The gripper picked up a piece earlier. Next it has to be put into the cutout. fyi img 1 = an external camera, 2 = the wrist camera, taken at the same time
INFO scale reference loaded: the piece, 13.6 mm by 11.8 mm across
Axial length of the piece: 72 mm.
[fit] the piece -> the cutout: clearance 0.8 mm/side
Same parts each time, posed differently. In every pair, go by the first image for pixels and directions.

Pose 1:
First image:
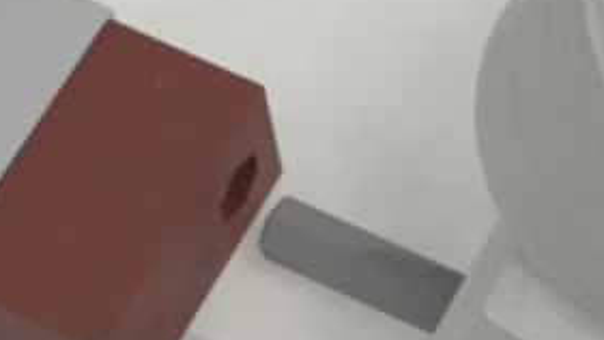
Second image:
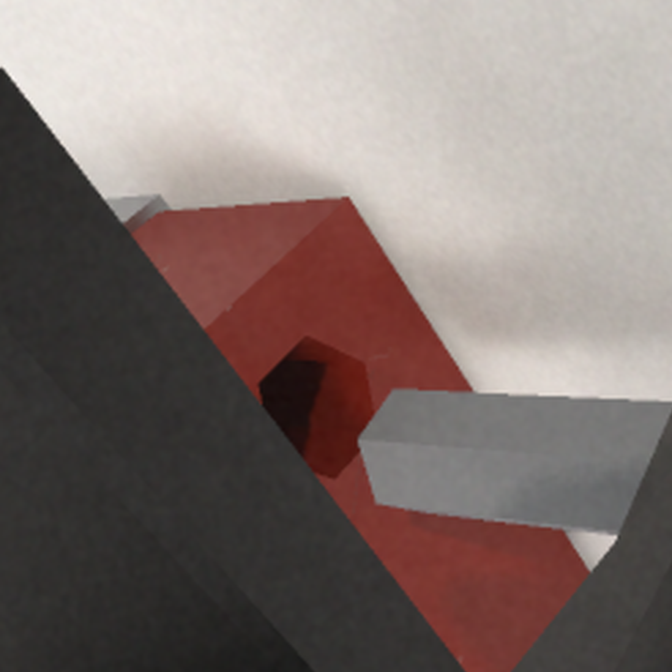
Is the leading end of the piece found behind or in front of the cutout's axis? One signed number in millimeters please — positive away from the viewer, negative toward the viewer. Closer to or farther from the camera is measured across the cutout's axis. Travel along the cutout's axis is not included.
-2.4

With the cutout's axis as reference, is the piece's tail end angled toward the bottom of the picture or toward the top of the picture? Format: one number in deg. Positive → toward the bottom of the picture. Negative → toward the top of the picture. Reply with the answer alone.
0

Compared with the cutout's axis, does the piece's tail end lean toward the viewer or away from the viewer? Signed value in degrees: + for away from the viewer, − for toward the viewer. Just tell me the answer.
0

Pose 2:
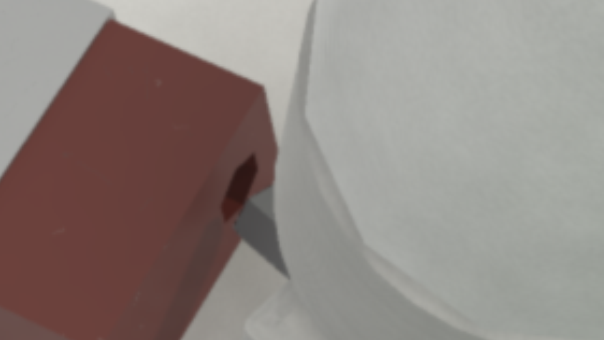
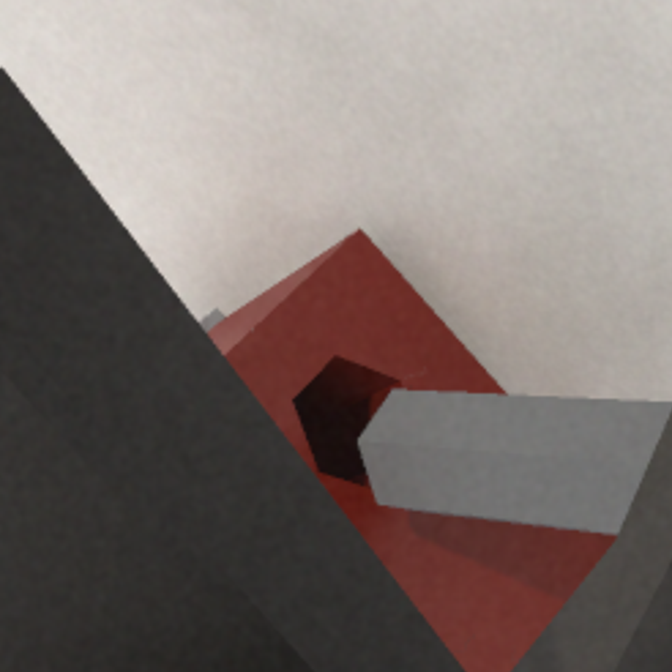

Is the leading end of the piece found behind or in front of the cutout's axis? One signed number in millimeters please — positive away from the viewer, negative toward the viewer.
-3.7

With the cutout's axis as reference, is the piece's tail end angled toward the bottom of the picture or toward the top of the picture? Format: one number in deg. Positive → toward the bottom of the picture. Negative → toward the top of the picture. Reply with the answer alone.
14

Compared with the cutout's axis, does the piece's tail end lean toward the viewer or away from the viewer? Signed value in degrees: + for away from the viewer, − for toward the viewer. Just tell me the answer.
-12

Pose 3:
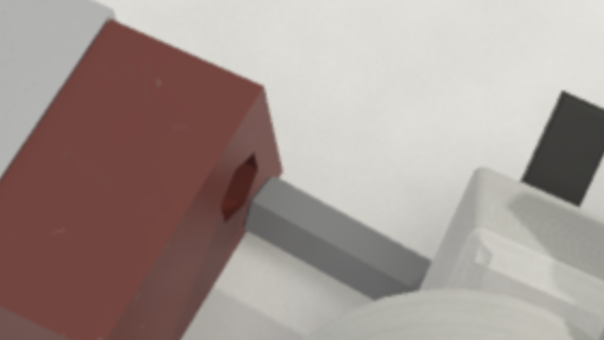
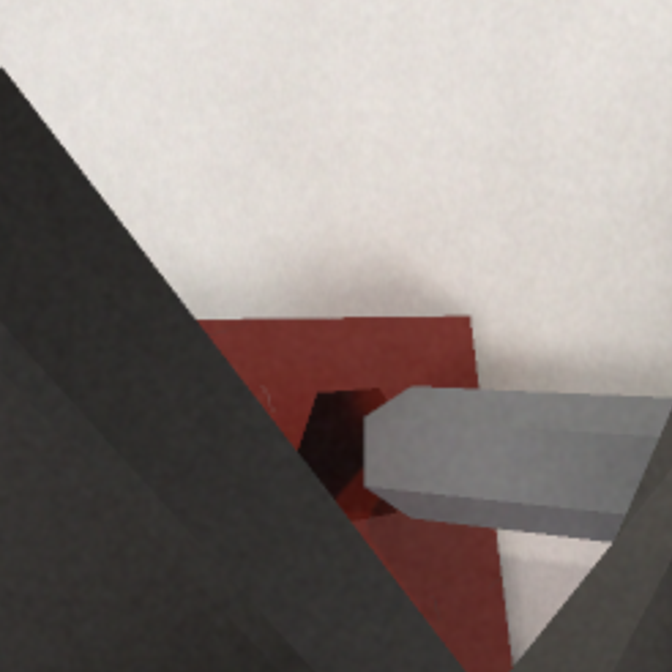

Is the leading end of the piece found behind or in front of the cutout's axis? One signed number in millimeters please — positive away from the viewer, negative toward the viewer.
2.4

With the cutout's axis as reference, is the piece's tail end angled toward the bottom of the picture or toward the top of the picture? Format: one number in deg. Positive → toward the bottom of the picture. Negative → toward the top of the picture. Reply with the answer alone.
4

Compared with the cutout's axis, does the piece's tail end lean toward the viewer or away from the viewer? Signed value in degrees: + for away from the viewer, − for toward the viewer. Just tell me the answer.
-1

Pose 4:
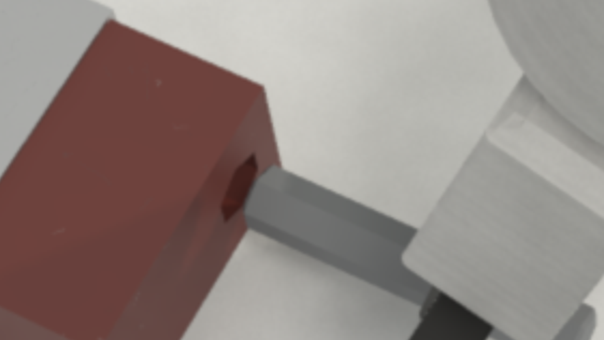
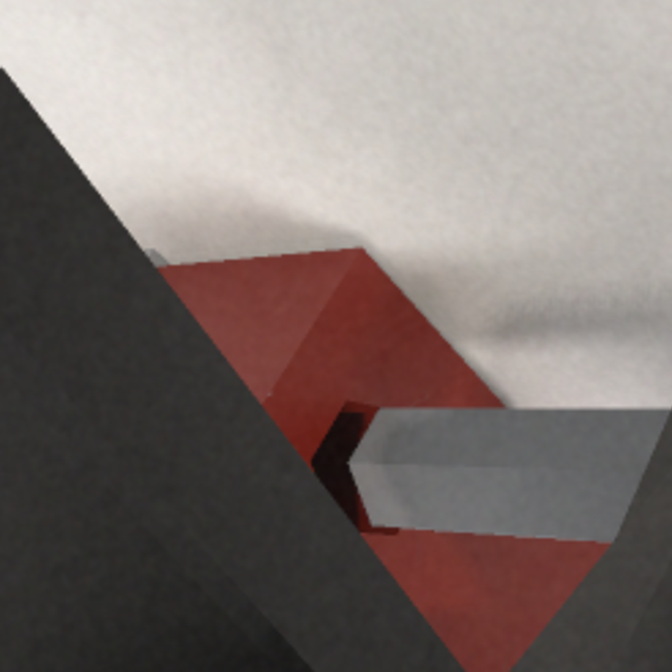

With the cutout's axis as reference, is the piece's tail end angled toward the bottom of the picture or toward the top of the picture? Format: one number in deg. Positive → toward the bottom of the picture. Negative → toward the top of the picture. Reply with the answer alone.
0

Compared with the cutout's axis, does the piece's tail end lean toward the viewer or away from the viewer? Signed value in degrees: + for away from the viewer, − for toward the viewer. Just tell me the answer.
0

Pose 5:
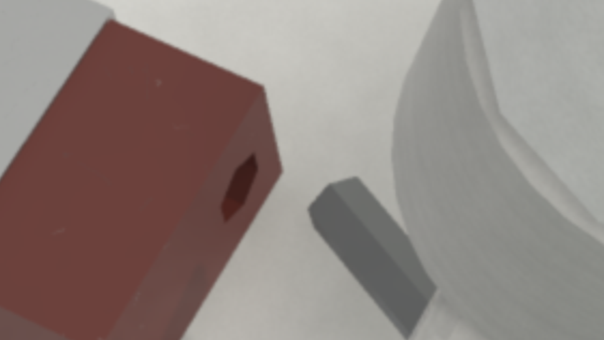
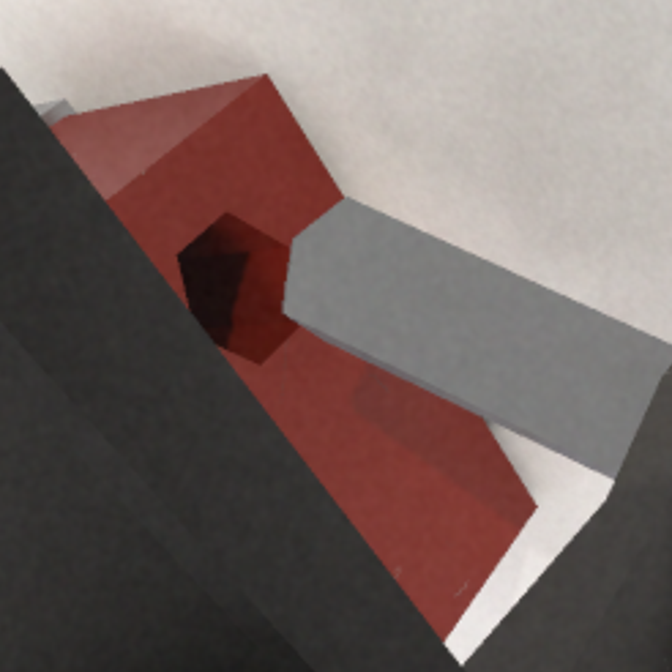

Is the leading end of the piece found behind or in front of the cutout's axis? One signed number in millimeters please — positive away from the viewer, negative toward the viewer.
-2.6

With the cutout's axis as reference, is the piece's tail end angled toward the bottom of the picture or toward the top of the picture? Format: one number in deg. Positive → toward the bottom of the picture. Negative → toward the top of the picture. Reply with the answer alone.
22

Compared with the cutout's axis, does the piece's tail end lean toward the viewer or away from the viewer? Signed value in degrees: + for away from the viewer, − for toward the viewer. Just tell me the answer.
-16

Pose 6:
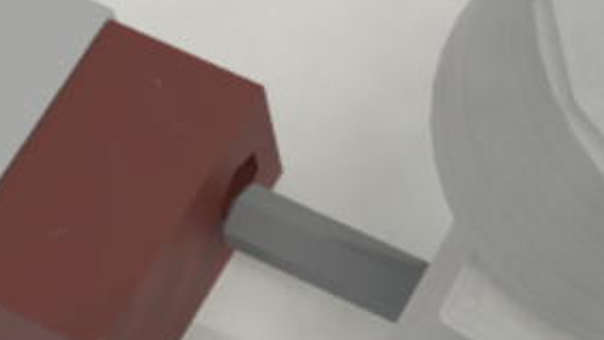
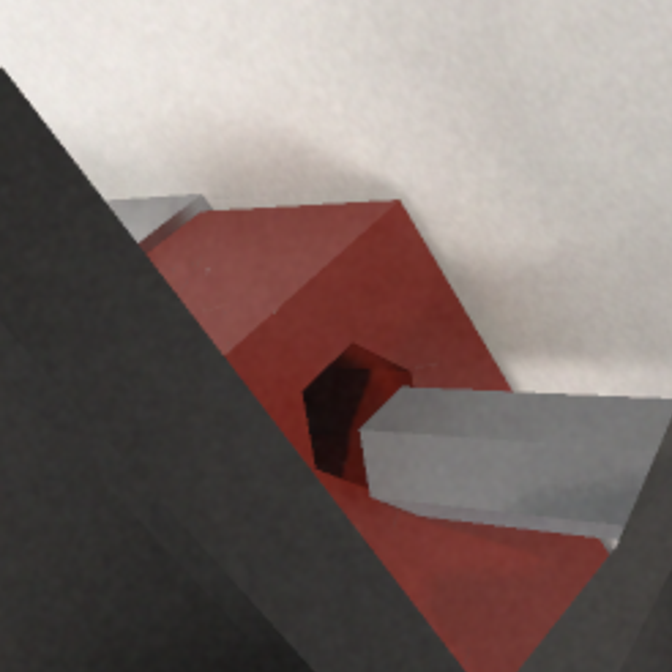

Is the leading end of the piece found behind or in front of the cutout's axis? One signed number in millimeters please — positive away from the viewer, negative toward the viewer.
-1.2

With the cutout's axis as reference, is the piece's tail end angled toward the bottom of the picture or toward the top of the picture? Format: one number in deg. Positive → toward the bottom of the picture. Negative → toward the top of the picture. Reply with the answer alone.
0

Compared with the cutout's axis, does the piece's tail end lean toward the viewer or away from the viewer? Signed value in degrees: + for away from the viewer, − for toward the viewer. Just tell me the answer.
1
